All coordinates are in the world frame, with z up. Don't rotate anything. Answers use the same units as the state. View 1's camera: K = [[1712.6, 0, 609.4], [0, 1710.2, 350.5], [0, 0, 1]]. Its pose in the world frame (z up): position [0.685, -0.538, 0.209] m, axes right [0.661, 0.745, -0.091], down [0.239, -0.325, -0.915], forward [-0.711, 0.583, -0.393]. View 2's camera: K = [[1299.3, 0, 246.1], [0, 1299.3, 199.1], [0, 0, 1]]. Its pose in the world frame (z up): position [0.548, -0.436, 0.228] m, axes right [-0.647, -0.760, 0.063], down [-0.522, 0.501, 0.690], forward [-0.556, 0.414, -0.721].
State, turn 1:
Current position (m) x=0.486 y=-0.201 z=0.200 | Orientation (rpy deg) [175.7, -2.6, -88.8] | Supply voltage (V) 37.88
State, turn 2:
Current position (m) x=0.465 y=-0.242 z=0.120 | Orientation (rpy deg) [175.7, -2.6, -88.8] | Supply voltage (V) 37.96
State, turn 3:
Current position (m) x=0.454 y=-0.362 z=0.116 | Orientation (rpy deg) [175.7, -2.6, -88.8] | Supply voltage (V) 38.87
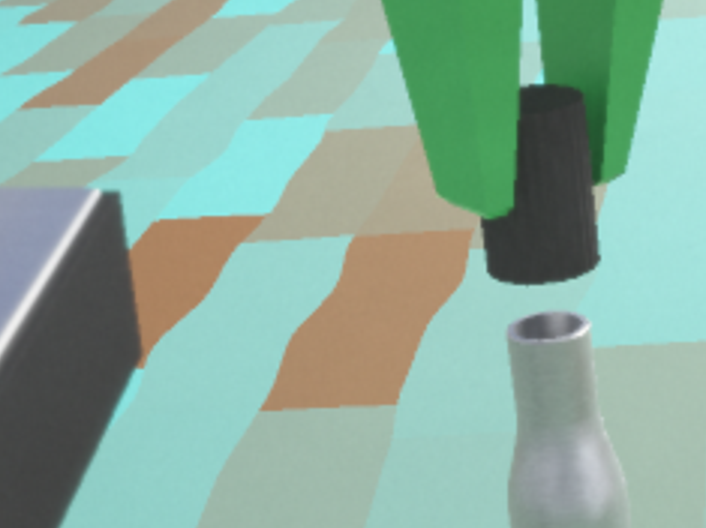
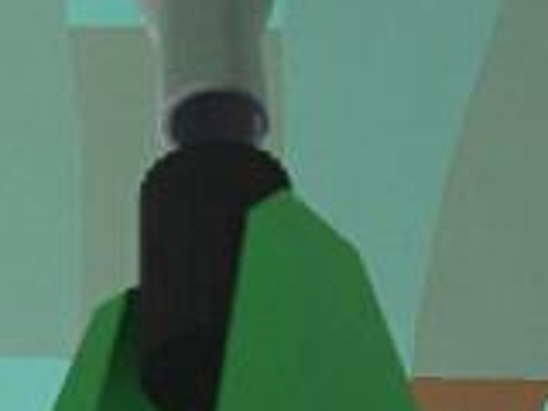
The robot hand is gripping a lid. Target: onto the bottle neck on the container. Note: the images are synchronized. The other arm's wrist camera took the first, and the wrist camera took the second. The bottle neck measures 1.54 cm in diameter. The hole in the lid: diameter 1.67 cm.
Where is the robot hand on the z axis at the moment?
0.116 m
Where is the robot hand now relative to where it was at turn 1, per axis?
x=-0.032 y=-0.161 z=-0.084
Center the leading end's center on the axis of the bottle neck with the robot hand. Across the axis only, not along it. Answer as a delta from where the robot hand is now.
x=0.002 y=-0.002 z=0.000
